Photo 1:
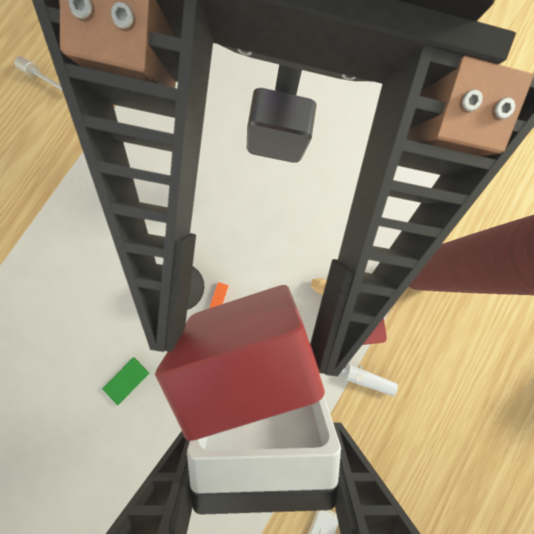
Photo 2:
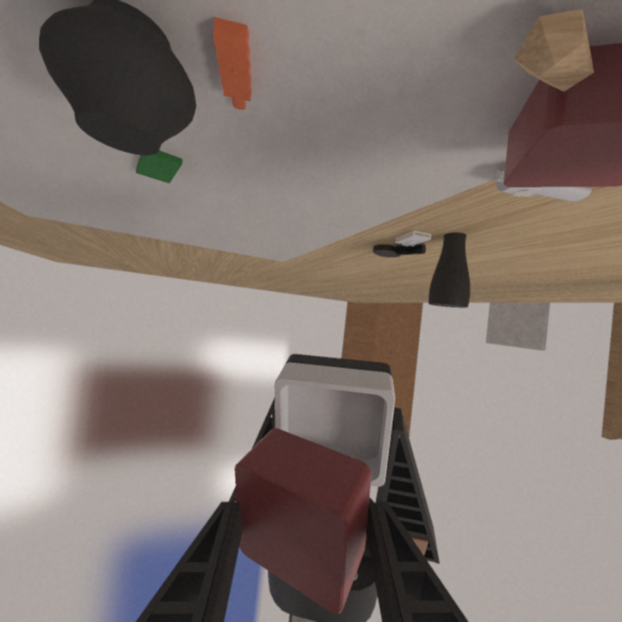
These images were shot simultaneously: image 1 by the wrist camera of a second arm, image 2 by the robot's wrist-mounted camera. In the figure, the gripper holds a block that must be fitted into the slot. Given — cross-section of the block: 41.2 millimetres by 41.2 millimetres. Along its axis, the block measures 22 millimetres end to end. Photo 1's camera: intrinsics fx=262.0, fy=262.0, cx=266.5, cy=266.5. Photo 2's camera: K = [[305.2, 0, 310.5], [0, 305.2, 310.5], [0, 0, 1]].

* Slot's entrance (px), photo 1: (263,398)
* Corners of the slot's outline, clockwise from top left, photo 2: (280,383), (388,396), (378,483), (281,466)
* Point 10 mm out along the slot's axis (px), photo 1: (263,376)
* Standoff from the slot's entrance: 18 mm
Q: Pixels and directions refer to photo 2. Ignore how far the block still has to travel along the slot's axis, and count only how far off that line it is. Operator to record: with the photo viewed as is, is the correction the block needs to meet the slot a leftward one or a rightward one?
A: Rightward
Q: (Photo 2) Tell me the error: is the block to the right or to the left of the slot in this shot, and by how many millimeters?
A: To the left, 2 millimeters
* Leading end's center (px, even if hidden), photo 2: (316,487)
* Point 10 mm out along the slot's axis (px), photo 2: (327,451)
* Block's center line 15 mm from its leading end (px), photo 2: (296,519)
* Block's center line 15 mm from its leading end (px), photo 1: (240,338)
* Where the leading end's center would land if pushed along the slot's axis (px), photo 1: (256,419)
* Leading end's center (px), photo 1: (255,375)
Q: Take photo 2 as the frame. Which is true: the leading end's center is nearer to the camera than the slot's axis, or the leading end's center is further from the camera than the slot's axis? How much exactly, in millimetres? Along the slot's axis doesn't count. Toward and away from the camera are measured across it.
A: 10 mm further
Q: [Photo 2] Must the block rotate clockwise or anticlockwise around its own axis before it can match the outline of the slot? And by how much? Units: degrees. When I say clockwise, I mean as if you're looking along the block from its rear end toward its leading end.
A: 1° clockwise
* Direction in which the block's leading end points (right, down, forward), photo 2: [0.48, -0.24, 0.84]
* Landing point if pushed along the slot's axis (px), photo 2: (323,452)
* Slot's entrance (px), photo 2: (330,434)
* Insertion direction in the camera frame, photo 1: [0.00, 0.97, 0.24]
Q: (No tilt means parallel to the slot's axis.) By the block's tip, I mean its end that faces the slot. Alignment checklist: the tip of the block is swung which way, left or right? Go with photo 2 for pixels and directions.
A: right
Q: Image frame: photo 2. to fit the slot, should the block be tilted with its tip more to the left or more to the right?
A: left
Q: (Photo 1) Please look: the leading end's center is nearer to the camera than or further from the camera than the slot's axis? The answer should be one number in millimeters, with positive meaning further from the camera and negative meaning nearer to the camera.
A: -10
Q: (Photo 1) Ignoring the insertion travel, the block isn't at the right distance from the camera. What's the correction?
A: Move it farther from the camera.
